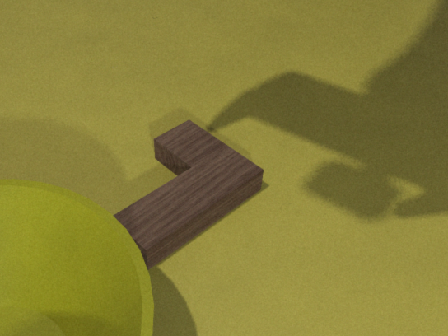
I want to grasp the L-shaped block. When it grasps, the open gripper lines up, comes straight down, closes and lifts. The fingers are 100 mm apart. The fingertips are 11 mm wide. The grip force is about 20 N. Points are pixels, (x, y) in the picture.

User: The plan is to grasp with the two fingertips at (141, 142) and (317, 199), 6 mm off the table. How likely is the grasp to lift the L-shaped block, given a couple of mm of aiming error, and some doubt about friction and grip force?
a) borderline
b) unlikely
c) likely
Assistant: a
